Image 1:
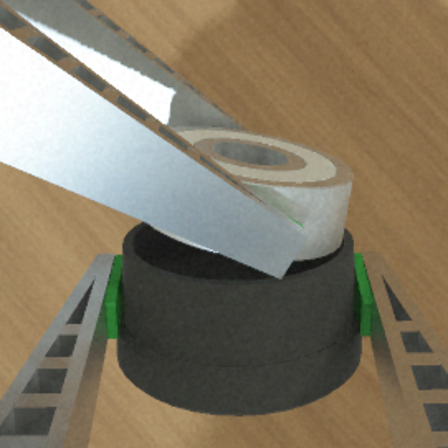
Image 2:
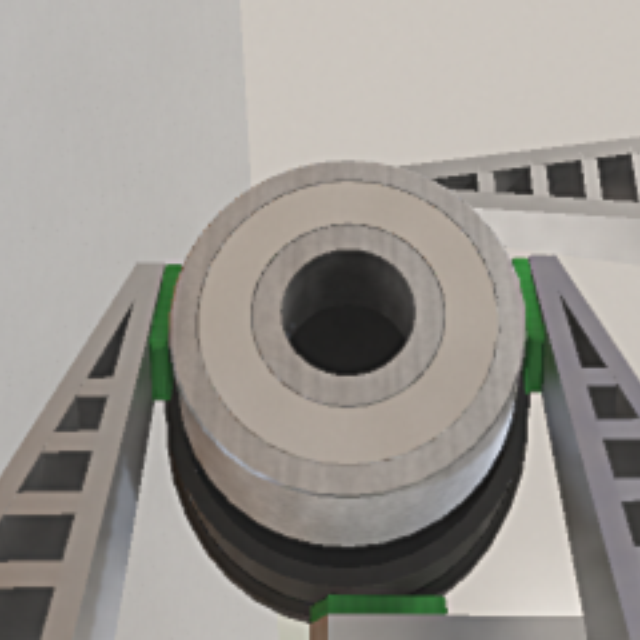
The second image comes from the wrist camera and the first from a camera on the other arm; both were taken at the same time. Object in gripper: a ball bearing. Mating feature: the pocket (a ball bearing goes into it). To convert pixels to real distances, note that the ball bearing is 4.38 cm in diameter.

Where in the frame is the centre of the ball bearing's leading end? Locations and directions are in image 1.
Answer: x=239, y=217
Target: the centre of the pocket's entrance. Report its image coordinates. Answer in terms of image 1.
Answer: x=238, y=237
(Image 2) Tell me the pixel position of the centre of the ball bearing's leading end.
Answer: x=347, y=364
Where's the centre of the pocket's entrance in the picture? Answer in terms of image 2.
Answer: x=347, y=376
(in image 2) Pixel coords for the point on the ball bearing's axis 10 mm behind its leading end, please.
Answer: x=348, y=325
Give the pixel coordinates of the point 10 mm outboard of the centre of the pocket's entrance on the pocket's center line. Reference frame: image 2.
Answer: x=347, y=352
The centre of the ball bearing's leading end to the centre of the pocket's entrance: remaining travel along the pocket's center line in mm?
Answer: 4.3 mm
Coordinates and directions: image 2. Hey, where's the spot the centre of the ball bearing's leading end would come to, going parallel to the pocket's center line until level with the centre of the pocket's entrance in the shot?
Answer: x=347, y=374
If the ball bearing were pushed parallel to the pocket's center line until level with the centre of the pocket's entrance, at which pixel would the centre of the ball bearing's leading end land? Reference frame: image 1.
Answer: x=239, y=237
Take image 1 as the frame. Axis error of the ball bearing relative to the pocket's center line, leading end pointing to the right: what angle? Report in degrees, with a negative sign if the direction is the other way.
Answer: -10
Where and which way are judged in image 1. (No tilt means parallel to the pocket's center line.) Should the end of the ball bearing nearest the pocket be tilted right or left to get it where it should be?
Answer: right
